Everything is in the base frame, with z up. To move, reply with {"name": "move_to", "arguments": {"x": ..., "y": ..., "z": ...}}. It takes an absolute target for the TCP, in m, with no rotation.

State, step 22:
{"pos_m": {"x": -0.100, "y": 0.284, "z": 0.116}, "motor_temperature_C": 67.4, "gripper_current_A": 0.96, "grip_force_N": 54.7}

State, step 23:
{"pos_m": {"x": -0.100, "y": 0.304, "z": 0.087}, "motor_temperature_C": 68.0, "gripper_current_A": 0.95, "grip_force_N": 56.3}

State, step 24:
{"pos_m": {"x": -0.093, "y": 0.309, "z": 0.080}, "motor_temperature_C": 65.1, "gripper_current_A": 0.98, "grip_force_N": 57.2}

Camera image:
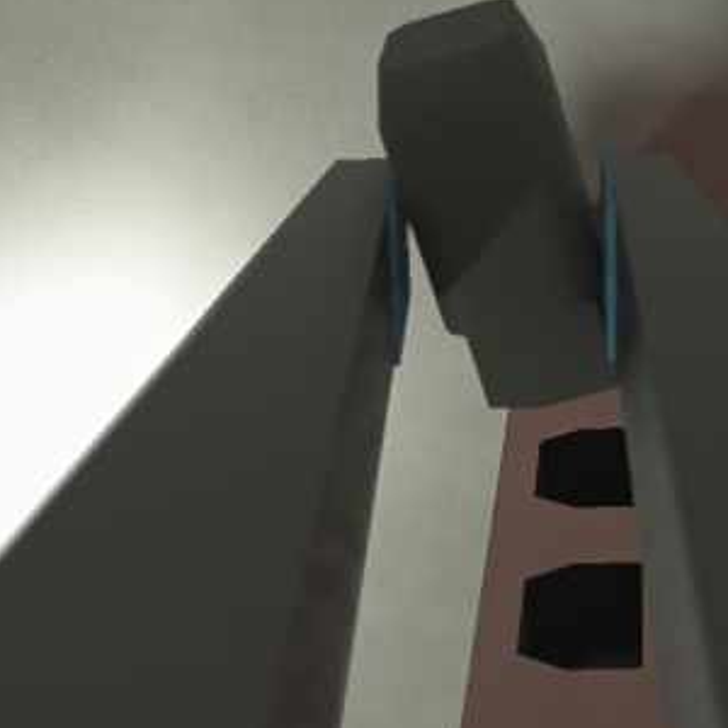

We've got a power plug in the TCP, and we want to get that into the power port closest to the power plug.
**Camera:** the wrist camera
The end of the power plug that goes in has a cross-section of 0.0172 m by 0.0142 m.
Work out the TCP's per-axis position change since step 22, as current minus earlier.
{"x": 0.007, "y": 0.025, "z": -0.036}
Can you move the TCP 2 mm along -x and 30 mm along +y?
{"name": "move_to", "arguments": {"x": -0.095, "y": 0.339, "z": 0.080}}
